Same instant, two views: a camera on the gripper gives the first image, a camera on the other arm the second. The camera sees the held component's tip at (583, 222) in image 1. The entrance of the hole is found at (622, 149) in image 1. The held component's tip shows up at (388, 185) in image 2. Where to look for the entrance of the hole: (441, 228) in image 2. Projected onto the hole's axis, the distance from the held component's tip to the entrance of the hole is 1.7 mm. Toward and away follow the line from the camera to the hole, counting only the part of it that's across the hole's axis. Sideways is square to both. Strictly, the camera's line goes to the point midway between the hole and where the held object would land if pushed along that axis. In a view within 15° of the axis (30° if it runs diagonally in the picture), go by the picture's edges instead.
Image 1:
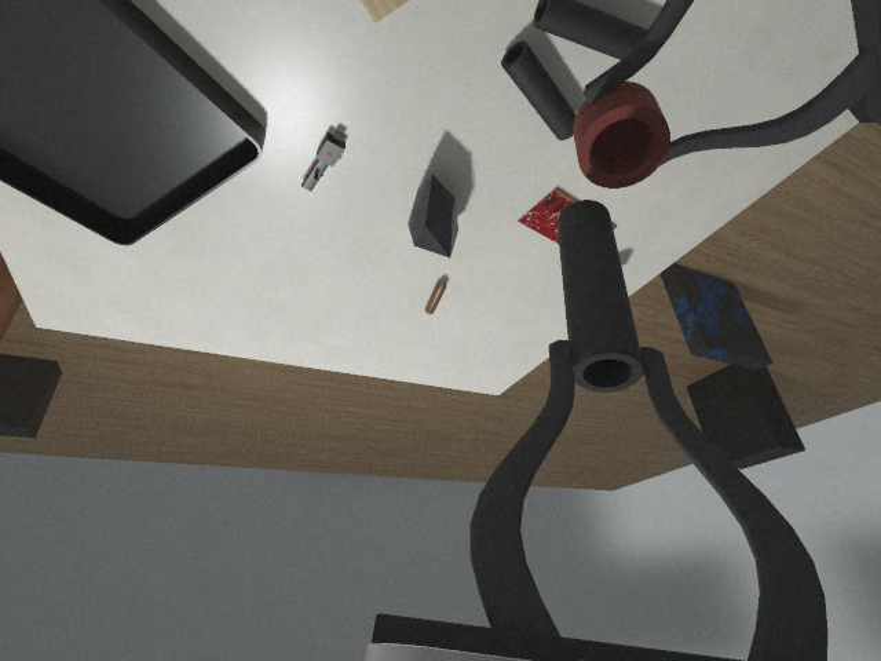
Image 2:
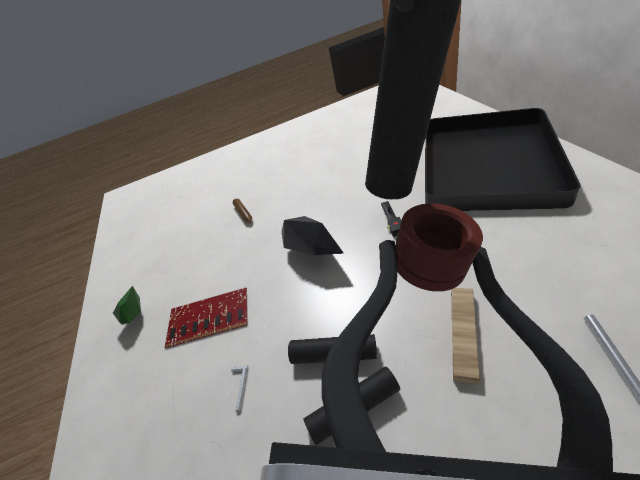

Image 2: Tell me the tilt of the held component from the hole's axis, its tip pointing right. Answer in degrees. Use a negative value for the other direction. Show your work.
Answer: Tip at (388, 185)
50 mm back along its center line: (409, 78)
If it were straight, that would be at (409, 78)
The difference has a component of 0.3 px right
At about 2.62 px/mm, that's 0.3 / 2.62 = 0.1 mm
Its tail end leans asin(0.1 / 50) = 0° that way
=> 0
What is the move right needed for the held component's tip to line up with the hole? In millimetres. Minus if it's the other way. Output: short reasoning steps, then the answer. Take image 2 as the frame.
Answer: Tip at (388, 185), hole at (441, 228)
Gap along the axis ≈ 1.7 mm
Pushed straight in, it lands at (387, 188)
Its miss has a component of 61.8 px left
Scale that way ≈ 2.22 px/mm
Offset = 61.8 / 2.22 = 27.8 mm
=> 27.8
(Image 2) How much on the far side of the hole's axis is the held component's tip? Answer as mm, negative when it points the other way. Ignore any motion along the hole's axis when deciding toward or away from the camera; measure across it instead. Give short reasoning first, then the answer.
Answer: Image 2: tip at (388, 185), hole at (441, 228)
Image 1: tip at (583, 222), hole at (622, 149)
Let g be the gap along the axis, d the offset away from image 2's camera, and s the offset to the right in image 2
s ≈ -27.8 mm
In image 2 it looks 12.2 mm out along the axis: 0.77 g + 0.63 d + 0.07 s = 12.2
In image 1 it looks -23.9 mm across the axis (right is positive): -0.99 d + 0.13 s = -23.9
Solving: g = 1.6 mm, d = 20.5 mm
=> 20.5
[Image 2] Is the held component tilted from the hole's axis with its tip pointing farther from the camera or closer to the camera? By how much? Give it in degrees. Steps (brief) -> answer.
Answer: Tip at (388, 185)
50 mm back along its center line: (409, 78)
If it were straight, that would be at (409, 78)
The difference has a component of 0.1 px farther from the camera
At about 0.98 px/mm, that's 0.1 / 0.98 = 0.1 mm
Its tail end leans asin(0.1 / 50) = 0° that way
=> 0°
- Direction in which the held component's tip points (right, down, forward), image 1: [0.11, -0.74, 0.66]
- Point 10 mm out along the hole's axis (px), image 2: (447, 210)
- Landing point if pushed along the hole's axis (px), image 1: (583, 219)
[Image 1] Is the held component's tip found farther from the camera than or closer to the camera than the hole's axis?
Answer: Farther
